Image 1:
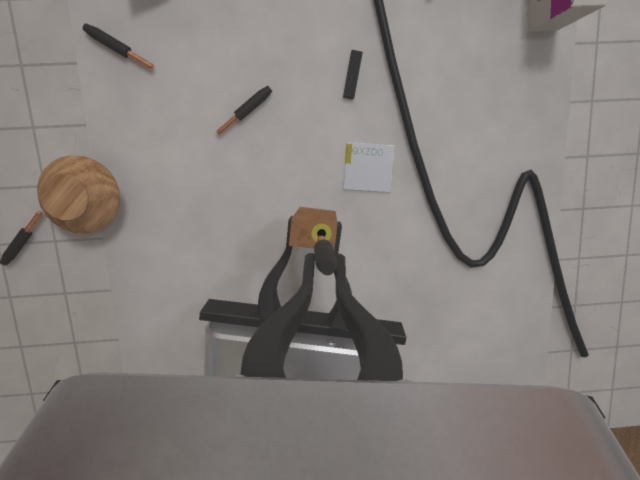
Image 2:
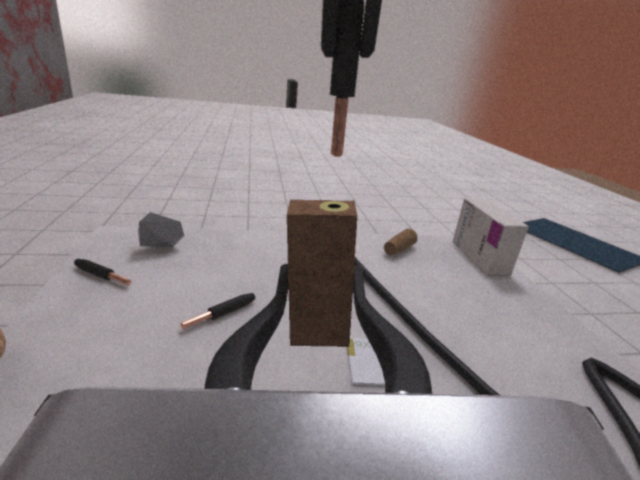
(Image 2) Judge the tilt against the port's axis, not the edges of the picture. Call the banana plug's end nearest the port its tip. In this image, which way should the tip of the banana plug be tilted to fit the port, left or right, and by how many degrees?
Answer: Right, 3 degrees

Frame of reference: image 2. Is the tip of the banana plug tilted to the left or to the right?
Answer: The tip is tilted to the left.

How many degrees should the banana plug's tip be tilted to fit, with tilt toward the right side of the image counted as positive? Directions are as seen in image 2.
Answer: 3°
